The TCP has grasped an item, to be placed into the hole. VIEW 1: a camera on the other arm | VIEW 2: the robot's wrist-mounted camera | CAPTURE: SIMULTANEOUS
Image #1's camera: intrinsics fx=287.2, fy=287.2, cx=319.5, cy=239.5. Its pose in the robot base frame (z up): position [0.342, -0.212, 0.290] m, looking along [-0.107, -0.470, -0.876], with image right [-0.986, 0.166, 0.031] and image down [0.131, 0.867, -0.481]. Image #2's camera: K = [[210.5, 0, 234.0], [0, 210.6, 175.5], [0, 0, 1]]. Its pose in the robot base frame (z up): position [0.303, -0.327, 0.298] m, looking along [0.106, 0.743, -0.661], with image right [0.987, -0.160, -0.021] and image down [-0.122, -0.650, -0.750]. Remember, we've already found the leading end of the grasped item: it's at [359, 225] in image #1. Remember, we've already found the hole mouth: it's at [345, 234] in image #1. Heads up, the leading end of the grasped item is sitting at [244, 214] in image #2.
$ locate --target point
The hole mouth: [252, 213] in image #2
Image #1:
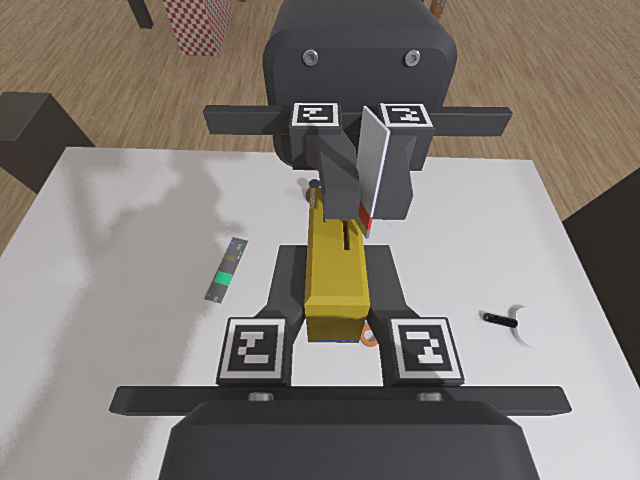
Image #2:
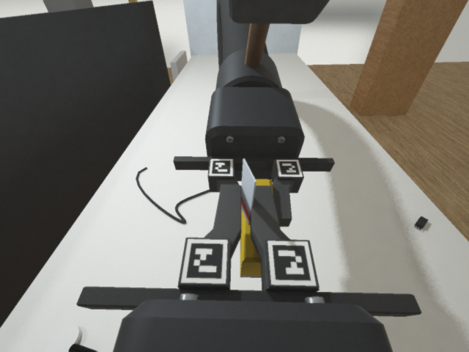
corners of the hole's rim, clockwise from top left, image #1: [342, 219], [347, 219], [349, 249], [344, 249]
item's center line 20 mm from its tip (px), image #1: [366, 176]
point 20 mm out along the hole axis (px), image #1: [350, 187]
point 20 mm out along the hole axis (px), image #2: [255, 193]
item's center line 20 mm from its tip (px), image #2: [247, 193]
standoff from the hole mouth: 2.2 mm
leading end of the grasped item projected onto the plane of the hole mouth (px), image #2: [244, 216]
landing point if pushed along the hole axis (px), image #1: [358, 229]
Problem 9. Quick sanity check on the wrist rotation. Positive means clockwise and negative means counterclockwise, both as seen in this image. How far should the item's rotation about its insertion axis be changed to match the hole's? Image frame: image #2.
21°
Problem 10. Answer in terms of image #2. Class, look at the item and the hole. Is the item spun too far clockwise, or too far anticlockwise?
anticlockwise
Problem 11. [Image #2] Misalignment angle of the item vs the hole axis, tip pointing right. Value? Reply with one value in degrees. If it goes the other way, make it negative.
0
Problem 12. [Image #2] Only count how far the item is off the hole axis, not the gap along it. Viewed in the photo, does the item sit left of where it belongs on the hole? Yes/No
Yes
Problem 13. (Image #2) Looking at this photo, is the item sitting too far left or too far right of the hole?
It's sitting too far left.
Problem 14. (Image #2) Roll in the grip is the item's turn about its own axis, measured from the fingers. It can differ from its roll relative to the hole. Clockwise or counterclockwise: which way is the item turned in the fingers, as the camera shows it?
counterclockwise
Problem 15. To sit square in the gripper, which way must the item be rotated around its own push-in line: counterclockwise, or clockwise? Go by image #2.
It must be rotated clockwise, by 21 degrees.
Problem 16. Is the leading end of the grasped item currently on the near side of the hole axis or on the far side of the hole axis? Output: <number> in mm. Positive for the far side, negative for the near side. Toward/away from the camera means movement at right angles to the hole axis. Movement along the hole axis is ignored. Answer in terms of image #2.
-2.6
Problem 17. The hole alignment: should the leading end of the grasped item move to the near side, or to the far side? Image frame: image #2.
far side
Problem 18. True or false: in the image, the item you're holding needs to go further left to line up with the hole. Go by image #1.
True
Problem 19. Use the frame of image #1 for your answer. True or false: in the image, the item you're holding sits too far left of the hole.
False
